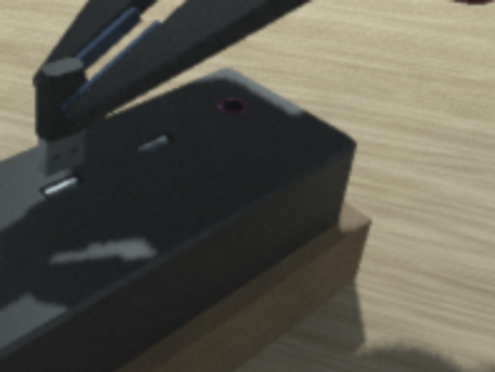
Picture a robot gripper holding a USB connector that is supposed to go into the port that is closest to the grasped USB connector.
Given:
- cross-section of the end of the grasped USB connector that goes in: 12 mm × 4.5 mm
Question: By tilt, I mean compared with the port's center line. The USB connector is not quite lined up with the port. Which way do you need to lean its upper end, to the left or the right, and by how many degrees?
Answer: To the left, 4°
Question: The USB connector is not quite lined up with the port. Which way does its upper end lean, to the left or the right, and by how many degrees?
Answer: To the right, 4°
